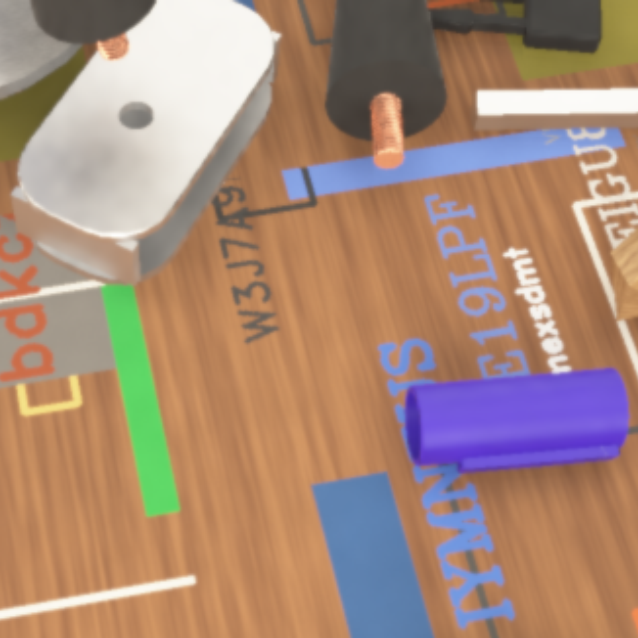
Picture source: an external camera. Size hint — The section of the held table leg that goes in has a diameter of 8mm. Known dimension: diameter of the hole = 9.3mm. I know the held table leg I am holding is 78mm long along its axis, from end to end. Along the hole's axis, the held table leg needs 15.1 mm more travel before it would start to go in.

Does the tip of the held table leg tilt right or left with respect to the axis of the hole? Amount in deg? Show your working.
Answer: Tip at (115, 50)
10 mm back along its center line: (105, 21)
If it were straight, that would be at (113, 21)
The difference has a component of 7.8 px left
At about 4.06 px/mm, that's 7.8 / 4.06 = 1.9 mm
Its tail end leans asin(1.9 / 10) = 11° that way, so its tip points right
Answer: 11° right
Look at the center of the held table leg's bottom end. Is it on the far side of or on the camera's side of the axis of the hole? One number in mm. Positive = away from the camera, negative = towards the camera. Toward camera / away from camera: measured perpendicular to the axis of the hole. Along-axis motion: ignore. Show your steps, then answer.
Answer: Tip at (115, 50), hole at (136, 115)
Gap along the axis ≈ 15.1 mm
Pushed straight in, it lands at (117, 90)
Its miss has a component of 25.5 px away from the camera
Scale that way ≈ 3.0 px/mm
Offset = 25.5 / 3.0 = 8.5 mm
Answer: +8.5
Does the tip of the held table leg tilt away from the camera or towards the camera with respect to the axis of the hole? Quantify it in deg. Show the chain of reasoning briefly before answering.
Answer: If it were straight, the held table leg would be seen about 43° from end-on
It's seen about 46° from end-on
Its tail end leans 46 - 43 = 3° away from the camera, so its tip points towards the camera
Answer: 3° towards
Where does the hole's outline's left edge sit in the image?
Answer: (118, 116)
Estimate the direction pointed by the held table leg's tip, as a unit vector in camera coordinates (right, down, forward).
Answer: [0.20, 0.45, 0.87]
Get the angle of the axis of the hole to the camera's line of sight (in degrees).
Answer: 40
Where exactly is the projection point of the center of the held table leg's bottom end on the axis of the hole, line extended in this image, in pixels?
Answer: (134, 75)
